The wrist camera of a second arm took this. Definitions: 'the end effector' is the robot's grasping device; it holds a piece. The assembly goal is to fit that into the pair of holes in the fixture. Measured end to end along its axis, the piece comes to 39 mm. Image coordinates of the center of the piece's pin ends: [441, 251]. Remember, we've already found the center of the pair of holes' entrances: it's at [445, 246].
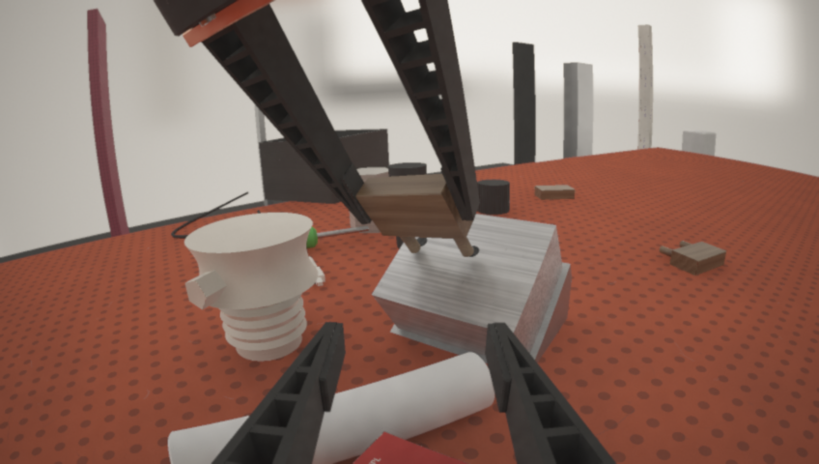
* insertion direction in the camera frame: [0.36, 0.65, 0.67]
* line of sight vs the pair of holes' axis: 44°
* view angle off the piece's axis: 47°
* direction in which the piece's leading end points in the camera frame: [0.43, 0.65, 0.62]
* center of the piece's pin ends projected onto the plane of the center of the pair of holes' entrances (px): [443, 255]
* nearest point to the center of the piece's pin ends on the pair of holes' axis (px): [443, 242]
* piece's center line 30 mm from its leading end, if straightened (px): [416, 202]
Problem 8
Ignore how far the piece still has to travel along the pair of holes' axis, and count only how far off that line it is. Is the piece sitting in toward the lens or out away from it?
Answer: in
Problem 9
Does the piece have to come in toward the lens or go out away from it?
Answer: out
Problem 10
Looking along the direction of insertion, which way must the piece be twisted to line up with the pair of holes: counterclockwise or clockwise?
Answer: clockwise
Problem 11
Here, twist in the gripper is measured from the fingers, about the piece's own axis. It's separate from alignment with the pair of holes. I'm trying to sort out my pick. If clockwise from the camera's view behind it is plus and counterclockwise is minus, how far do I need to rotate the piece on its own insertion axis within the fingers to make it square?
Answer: -6°
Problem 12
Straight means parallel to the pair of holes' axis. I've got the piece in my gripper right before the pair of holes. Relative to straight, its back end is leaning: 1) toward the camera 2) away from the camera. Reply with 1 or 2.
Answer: 2
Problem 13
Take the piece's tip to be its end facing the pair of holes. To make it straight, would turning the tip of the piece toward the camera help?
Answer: No
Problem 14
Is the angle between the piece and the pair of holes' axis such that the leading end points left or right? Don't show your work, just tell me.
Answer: right
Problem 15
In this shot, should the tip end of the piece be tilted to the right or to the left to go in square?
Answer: It should be tilted to the left.
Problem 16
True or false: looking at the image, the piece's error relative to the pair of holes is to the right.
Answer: False
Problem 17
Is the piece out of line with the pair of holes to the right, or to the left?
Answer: left
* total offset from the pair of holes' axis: 4.8 mm
